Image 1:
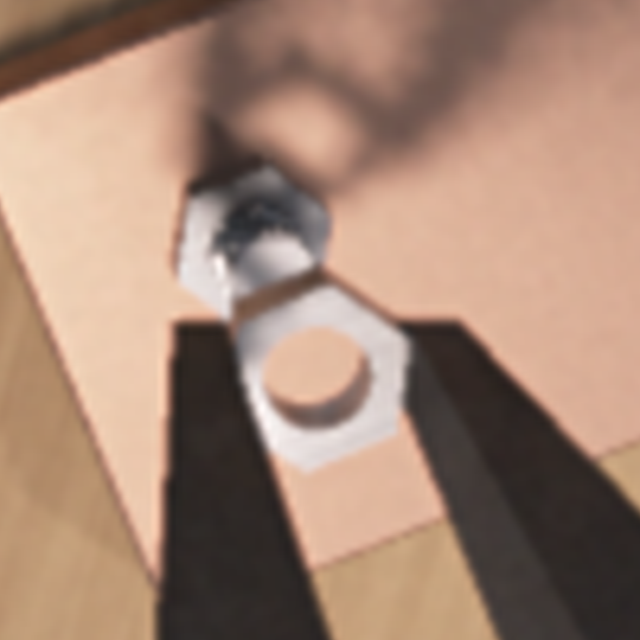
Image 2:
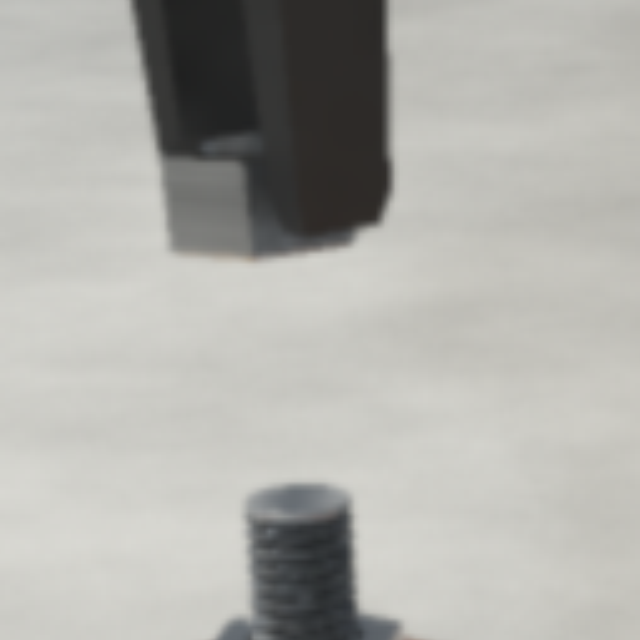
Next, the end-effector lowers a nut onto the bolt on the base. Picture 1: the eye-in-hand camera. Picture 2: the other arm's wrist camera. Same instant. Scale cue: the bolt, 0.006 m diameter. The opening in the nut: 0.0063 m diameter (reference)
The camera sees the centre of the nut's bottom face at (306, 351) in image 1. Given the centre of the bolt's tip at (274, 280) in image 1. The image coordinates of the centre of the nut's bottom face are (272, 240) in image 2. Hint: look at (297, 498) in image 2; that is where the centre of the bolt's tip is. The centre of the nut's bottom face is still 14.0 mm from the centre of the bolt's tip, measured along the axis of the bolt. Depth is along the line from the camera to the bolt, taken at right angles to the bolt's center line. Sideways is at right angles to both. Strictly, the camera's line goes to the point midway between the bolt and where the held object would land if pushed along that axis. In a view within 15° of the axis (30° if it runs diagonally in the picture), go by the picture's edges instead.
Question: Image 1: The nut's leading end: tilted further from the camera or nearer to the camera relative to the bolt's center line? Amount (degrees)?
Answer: 0°
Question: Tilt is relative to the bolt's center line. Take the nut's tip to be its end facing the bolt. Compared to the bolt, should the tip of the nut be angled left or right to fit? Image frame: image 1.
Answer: Left.
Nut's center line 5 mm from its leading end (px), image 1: (317, 379)
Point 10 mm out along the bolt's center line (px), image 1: (299, 324)
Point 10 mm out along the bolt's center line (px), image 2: (287, 314)
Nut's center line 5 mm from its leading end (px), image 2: (262, 144)
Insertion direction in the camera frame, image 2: [0.02, 0.95, 0.33]
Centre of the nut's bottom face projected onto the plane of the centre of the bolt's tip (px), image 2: (287, 498)
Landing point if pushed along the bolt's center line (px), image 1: (271, 288)
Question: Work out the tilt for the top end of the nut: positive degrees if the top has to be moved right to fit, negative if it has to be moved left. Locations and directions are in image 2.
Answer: +3°
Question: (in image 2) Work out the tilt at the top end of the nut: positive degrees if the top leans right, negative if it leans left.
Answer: -3°
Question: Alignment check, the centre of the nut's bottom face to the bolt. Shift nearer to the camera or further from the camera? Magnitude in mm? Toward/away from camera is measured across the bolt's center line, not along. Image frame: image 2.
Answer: 0.1 mm further
